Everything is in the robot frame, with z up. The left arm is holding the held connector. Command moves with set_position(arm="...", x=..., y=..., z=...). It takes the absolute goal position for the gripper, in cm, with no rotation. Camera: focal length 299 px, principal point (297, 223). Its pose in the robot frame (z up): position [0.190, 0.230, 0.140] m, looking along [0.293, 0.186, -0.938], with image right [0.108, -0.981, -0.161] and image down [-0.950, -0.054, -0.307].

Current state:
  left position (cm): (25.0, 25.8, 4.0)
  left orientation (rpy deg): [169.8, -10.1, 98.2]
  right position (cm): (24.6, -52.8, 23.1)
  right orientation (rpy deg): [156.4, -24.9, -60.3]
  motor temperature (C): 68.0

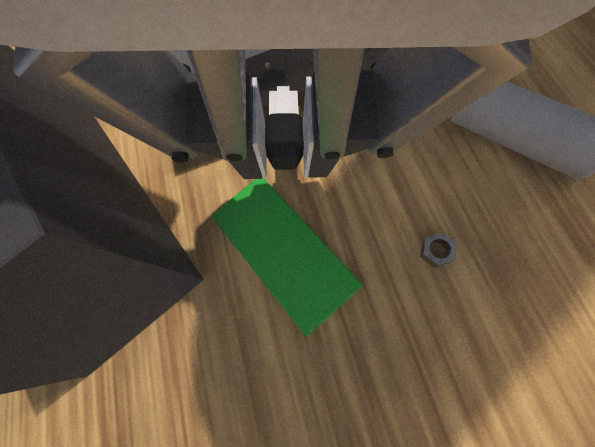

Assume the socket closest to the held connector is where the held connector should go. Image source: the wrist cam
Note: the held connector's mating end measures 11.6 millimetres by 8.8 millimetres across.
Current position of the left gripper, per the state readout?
(25.0, 25.8, 4.0)
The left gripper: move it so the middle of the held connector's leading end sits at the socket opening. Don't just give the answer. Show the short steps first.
Now at (25.0, 25.8, 4.0)
Move by (1.0, 0.6, -0.1)
x: 25.0 + 1.0 = 26.0
y: 25.8 + 0.6 = 26.4
z: 4.0 - 0.1 = 3.9
Answer: set_position(arm="left", x=26.0, y=26.4, z=3.9)
